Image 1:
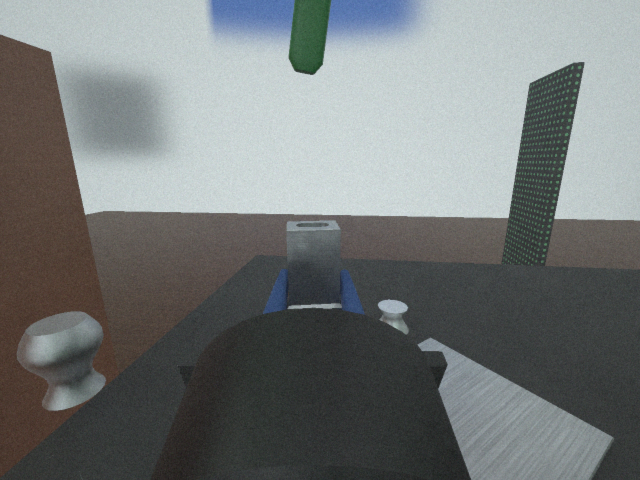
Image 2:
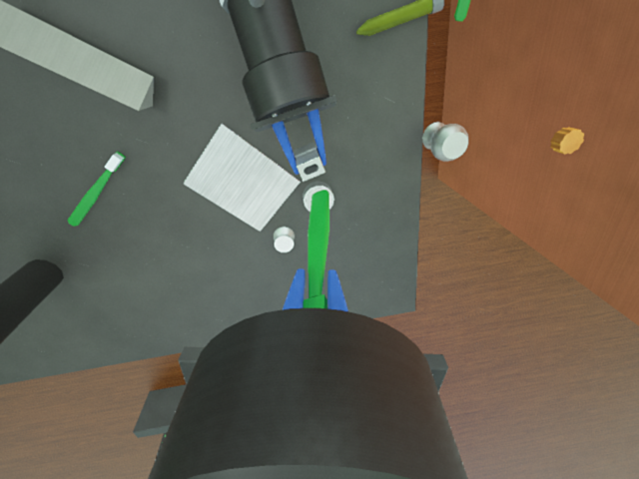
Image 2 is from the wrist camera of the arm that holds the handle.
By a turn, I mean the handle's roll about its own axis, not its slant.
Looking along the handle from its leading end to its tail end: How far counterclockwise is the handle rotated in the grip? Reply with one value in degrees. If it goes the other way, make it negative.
-23
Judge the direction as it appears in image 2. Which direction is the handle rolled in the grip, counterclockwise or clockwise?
counterclockwise
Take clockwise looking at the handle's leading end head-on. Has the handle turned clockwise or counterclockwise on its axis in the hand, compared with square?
clockwise
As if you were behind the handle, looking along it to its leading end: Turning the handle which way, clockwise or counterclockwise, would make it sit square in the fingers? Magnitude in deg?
23 deg clockwise
